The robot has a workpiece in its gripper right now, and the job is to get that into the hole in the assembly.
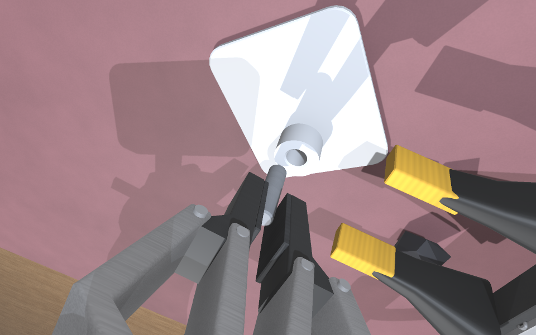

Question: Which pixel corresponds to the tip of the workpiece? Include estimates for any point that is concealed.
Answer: (278, 171)

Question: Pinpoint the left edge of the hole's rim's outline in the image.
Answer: (286, 155)

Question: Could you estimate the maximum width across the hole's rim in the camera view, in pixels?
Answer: 21 px

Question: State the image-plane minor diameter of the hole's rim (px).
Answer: 16 px

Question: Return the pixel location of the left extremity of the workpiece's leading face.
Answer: (271, 169)

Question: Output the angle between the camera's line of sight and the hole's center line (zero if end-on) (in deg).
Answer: 40 deg

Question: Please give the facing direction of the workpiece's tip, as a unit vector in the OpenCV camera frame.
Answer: [0.21, -0.55, 0.81]

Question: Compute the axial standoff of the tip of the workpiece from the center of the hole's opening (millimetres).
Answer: 5.0 mm

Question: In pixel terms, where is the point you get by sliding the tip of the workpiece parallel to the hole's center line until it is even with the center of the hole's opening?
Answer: (280, 165)

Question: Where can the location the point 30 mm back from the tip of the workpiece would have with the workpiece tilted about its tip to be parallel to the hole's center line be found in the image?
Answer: (264, 212)

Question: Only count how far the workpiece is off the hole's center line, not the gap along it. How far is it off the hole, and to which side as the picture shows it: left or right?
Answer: 7.3 mm to the left

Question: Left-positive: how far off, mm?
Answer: 7.3 mm

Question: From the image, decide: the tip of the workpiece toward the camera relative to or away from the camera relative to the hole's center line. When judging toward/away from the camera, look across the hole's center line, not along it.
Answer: away

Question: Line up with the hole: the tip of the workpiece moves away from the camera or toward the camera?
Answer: toward

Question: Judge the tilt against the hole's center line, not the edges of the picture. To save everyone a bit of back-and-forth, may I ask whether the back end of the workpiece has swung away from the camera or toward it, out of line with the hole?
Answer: Toward

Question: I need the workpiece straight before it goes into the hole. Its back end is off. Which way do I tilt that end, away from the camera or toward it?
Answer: Away from the camera.
